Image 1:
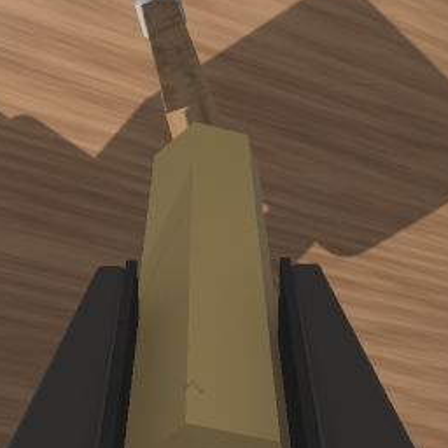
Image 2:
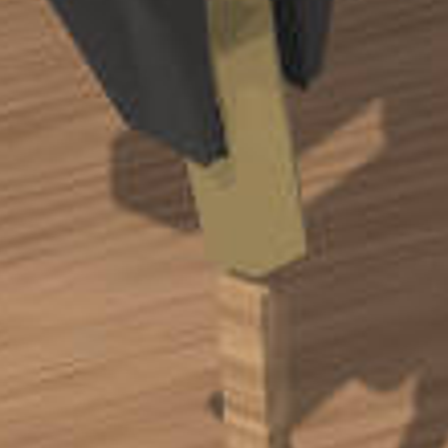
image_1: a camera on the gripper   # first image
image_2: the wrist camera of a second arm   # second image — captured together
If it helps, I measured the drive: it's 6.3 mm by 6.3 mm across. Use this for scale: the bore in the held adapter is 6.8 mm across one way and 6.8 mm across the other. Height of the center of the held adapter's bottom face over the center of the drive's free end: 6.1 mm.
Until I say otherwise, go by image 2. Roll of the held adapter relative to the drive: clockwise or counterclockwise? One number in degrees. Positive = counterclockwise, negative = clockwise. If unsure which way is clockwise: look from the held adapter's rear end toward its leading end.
1

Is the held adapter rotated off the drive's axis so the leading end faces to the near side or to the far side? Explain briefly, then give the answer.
If it were straight, the held adapter would be seen about 54° from end-on
It's seen about 45° from end-on
Its rear end leans 54 - 45 = 9° to the near side, so its leading end points to the far side
Answer: far side

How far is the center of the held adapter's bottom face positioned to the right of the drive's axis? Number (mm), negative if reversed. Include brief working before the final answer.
Leading end at (257, 239), drive at (250, 277)
Gap along the axis ≈ 6.1 mm
Pushed straight on, it lands at (259, 280)
Its miss has a component of 9.7 px right
Scale that way ≈ 8.52 px/mm
Offset = 9.7 / 8.52 = 1.1 mm
Answer: 1.1

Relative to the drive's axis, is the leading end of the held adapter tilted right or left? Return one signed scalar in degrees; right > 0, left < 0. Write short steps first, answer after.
Leading end at (257, 239)
30 mm back along its center line: (218, 37)
If it were straight, that would be at (246, 7)
The difference has a component of 28.8 px left
At about 9.72 px/mm, that's 28.8 / 9.72 = 3.0 mm
Its rear end leans asin(3.0 / 30) = 6° that way, so its leading end points right
Answer: 6

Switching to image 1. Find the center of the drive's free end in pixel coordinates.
(196, 127)

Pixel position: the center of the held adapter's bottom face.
(207, 166)

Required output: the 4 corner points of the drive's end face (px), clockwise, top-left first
(165, 114), (214, 98), (225, 140), (177, 157)

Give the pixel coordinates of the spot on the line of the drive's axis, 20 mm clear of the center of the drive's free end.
(231, 245)

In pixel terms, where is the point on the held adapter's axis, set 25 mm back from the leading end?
(209, 383)

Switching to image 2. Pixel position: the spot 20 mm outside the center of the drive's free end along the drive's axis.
(242, 134)

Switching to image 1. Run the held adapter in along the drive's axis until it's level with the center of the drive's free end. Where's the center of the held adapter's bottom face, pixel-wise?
(198, 136)
